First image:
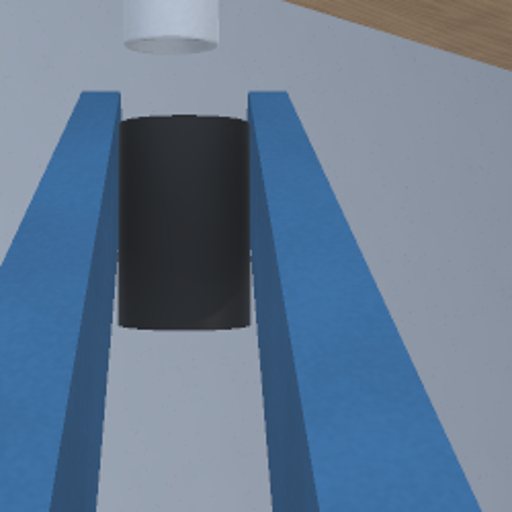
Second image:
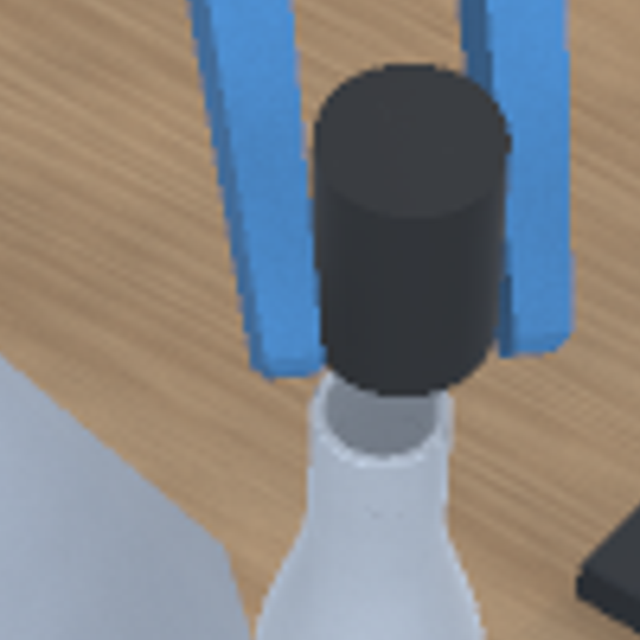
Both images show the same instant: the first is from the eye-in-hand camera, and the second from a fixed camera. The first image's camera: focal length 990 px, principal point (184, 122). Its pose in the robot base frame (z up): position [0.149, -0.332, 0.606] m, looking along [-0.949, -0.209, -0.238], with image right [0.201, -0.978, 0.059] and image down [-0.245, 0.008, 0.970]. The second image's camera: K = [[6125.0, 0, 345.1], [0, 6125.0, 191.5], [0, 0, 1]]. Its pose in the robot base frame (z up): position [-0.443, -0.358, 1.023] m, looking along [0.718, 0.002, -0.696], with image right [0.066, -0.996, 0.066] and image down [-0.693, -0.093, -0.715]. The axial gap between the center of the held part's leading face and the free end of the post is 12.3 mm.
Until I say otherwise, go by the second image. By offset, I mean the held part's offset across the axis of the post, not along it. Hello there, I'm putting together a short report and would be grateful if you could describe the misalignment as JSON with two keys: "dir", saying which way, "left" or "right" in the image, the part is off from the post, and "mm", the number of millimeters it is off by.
{"dir": "right", "mm": 1.7}

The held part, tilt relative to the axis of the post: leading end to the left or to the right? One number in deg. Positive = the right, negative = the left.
0

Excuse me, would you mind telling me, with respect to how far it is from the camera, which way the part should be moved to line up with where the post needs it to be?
Nearer the camera
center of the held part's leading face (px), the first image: (184, 122)
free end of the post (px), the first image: (171, 46)
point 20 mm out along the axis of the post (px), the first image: (170, 173)
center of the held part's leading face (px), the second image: (401, 322)
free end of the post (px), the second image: (381, 409)
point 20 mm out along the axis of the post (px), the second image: (387, 295)
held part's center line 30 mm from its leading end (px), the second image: (411, 143)
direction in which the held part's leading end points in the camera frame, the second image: [-0.02, 0.62, 0.79]
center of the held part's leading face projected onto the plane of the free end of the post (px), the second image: (398, 391)
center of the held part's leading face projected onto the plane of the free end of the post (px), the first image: (184, 43)
